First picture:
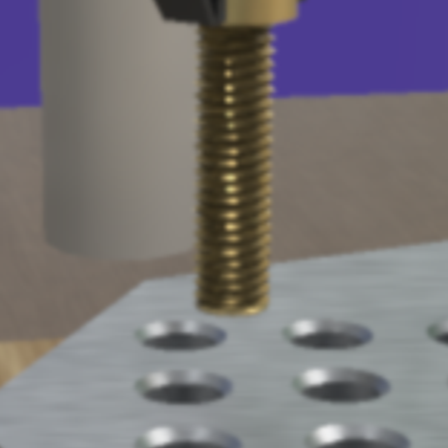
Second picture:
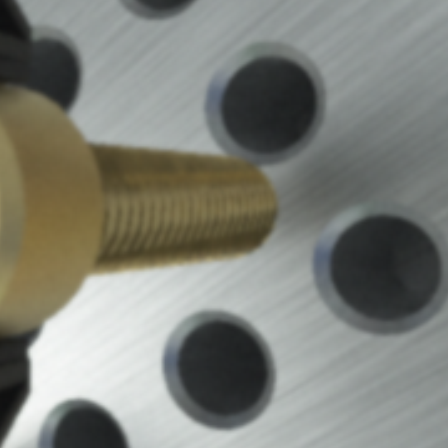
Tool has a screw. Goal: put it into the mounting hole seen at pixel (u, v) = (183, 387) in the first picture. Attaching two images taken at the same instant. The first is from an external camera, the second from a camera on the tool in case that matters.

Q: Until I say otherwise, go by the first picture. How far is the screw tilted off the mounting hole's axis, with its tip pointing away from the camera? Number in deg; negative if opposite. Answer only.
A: 0
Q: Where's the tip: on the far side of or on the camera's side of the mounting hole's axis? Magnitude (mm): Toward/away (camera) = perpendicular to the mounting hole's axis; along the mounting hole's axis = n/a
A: far side, 14.0 mm
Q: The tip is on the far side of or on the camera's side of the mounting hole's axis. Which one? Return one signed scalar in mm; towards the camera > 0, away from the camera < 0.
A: -14.0
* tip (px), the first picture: [231, 306]
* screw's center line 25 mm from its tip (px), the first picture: [232, 187]
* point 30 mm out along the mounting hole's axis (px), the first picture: [183, 242]
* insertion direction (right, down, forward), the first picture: [-0.02, 0.95, 0.31]
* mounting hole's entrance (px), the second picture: [263, 103]
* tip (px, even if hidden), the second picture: [229, 208]
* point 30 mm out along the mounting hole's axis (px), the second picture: [183, 83]
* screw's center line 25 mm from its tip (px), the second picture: [154, 208]
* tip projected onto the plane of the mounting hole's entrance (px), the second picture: [259, 208]
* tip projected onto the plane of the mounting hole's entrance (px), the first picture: [231, 363]
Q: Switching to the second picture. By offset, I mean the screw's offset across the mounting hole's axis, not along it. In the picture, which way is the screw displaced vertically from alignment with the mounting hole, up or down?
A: Down
